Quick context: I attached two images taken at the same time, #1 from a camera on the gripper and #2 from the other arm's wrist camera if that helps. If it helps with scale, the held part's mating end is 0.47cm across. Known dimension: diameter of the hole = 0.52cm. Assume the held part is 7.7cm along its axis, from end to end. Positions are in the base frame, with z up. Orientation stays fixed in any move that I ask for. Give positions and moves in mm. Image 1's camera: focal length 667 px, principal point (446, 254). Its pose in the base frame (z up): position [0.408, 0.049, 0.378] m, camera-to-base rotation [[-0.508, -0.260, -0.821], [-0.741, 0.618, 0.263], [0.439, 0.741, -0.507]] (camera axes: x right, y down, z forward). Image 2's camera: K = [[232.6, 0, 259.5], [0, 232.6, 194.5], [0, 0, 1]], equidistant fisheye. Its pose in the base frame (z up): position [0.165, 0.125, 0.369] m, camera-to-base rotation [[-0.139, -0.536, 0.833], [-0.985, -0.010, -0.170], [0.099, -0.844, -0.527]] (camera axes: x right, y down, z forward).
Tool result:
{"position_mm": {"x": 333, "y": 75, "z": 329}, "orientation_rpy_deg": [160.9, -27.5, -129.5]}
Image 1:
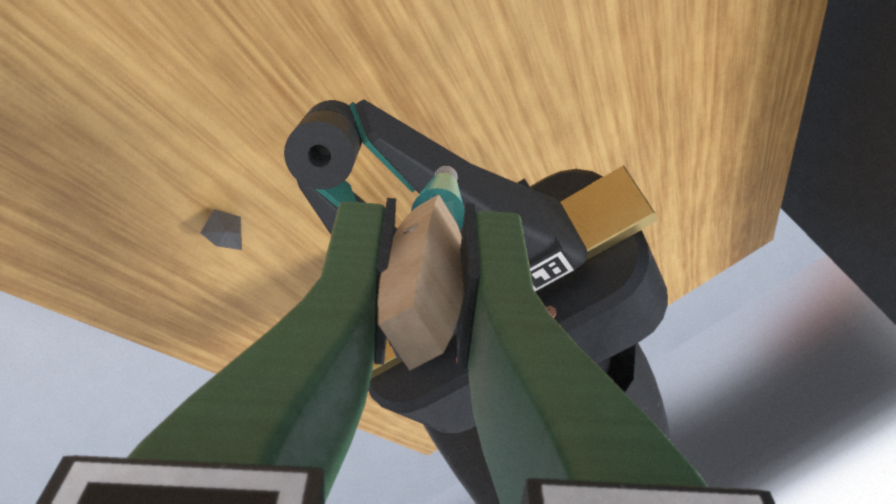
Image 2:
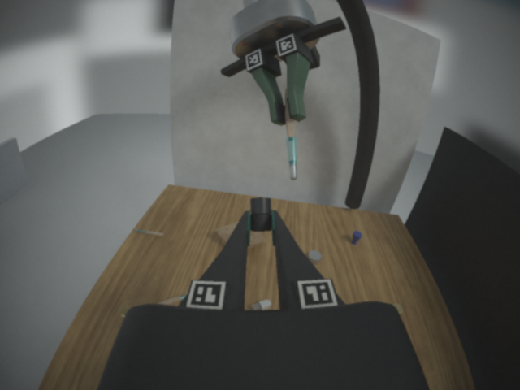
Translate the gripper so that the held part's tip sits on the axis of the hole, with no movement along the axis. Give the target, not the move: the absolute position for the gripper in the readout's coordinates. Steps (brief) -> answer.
Now at {"x": 333, "y": 75, "z": 329}
Move by {"x": 15, "y": 20, "z": -12}
x: 333 + 15 = 348
y: 75 + 20 = 95
z: 329 - 12 = 317
Answer: {"x": 348, "y": 95, "z": 317}
